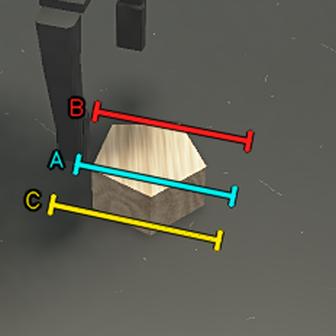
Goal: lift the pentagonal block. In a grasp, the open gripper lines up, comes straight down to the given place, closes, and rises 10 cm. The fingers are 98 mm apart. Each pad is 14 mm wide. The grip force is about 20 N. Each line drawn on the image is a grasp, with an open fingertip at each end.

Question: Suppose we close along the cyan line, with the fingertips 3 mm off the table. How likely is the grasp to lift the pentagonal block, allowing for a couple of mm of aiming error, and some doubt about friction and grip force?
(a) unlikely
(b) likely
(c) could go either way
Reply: b
